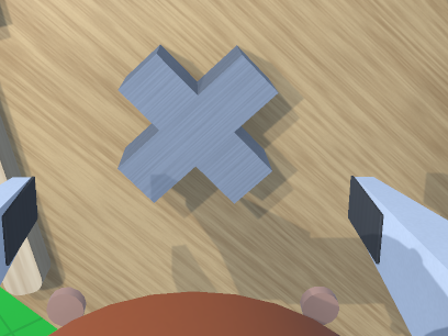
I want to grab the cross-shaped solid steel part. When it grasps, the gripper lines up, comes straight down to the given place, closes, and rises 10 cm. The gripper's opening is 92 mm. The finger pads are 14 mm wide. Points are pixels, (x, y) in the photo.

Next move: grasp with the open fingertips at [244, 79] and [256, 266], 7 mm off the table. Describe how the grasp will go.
A finger hits the cross-shaped solid steel part on the way in.
